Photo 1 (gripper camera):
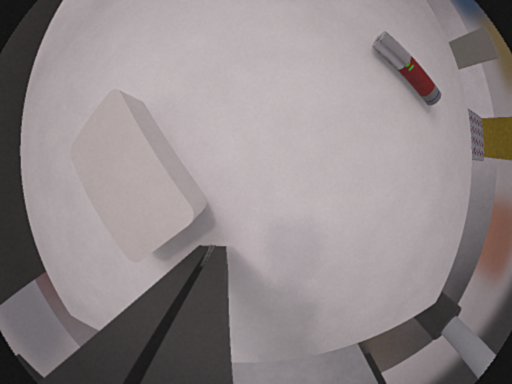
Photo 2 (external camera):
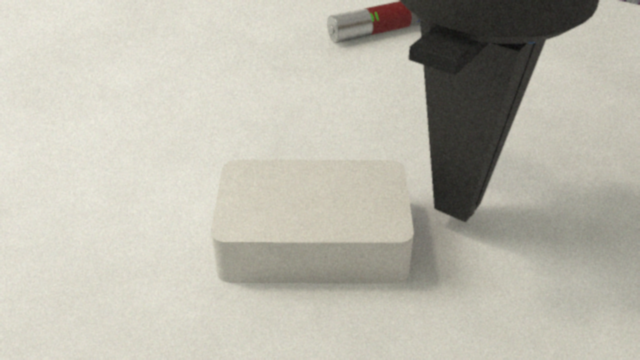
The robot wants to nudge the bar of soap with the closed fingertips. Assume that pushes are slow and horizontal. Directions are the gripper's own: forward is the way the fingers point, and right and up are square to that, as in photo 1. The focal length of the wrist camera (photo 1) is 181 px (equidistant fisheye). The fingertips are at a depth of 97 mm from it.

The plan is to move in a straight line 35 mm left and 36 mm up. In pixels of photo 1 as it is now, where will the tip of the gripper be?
[150, 194]

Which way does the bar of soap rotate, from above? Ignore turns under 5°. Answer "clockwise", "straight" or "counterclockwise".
straight
